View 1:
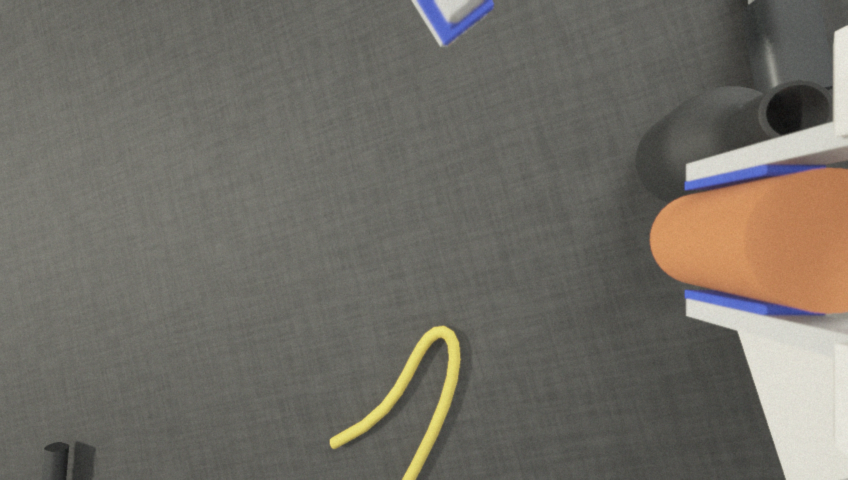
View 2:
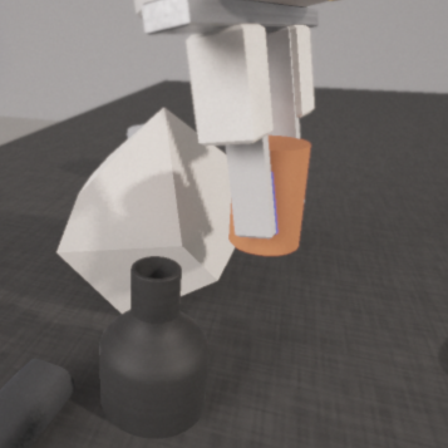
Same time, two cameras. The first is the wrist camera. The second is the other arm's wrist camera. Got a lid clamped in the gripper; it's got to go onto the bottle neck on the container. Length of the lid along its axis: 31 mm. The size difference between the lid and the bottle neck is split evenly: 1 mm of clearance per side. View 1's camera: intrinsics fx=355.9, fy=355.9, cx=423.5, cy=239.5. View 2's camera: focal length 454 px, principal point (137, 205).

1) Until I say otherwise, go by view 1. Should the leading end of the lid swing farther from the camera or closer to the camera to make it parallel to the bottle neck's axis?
farther
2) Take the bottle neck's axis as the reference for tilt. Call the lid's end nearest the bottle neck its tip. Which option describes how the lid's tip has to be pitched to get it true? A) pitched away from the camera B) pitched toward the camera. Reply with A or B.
A
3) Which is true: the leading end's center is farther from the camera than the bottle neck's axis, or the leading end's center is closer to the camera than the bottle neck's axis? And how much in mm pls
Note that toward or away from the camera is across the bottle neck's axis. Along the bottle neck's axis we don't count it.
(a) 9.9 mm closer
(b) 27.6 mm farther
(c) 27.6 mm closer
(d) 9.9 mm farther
c
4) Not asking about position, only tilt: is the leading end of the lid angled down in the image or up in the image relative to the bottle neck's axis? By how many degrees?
1° up
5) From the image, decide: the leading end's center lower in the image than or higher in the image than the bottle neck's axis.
lower
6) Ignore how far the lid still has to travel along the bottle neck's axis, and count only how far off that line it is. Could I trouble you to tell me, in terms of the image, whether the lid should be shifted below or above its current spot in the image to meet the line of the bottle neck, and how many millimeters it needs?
Above, 22.8 mm
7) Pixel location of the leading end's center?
(699, 239)
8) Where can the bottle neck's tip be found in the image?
(797, 111)
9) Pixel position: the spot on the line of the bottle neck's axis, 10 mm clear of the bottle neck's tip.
(838, 93)
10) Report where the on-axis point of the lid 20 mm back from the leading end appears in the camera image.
(766, 240)
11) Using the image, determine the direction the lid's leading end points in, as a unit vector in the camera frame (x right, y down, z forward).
[0.17, -0.01, 0.99]
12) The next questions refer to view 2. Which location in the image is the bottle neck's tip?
(156, 267)
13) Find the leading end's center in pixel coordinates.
(262, 241)
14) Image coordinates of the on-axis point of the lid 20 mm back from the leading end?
(268, 179)
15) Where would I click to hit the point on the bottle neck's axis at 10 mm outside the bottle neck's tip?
(157, 236)
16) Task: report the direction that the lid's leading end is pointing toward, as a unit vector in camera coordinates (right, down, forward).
[0.01, 0.94, 0.35]
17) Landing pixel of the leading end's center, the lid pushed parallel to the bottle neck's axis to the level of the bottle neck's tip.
(261, 249)
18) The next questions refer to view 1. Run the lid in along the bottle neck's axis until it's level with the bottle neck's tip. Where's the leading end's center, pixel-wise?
(692, 239)
